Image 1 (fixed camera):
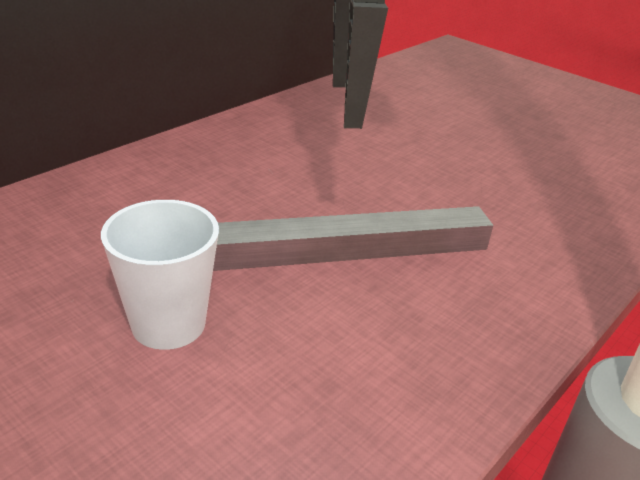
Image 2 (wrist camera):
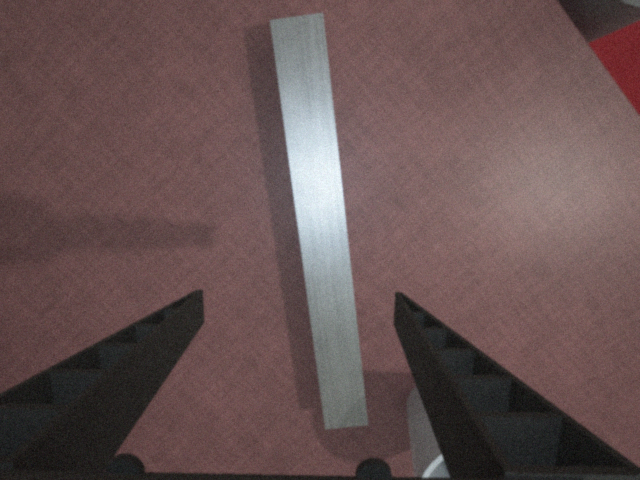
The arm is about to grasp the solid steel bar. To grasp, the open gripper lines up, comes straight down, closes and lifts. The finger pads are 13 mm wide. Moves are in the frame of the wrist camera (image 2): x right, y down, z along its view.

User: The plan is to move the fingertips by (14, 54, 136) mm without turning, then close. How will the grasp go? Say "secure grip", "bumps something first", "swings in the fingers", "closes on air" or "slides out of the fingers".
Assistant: swings in the fingers
